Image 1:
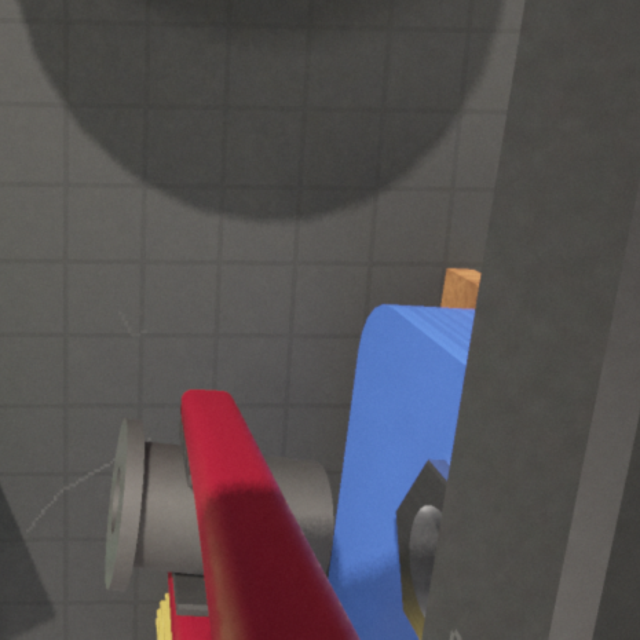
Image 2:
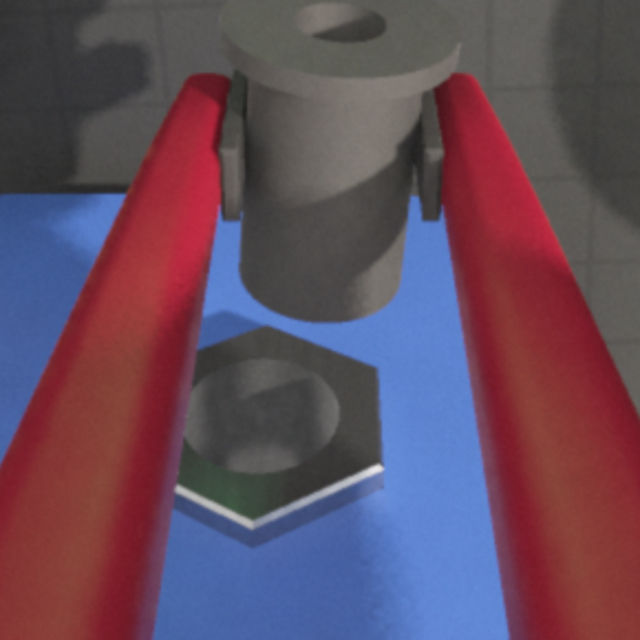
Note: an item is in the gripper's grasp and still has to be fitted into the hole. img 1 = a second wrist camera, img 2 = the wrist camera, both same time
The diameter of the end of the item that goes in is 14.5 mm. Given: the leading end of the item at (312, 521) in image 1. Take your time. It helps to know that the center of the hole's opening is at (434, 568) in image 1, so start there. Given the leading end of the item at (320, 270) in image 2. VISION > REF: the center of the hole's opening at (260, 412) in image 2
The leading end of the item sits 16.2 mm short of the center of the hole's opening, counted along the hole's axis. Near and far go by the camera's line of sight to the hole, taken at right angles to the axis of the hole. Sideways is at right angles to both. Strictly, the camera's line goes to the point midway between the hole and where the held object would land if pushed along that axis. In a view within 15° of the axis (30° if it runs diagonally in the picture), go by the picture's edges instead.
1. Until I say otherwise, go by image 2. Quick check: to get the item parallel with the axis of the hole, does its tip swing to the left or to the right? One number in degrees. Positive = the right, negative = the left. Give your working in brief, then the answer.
Tip at (320, 270)
20 mm back along its center line: (336, 71)
If it were straight, that would be at (319, 71)
The difference has a component of 17.5 px to the right
At about 12.08 px/mm, that's 17.5 / 12.08 = 1.4 mm
Its tail end leans asin(1.4 / 20) = 4° that way, so its tip points to the left
Answer: 4
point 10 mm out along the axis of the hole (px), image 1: (356, 565)
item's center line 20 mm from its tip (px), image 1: (152, 504)
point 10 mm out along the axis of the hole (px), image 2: (257, 327)
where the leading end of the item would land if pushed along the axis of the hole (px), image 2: (320, 411)
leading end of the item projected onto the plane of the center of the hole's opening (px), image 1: (440, 526)
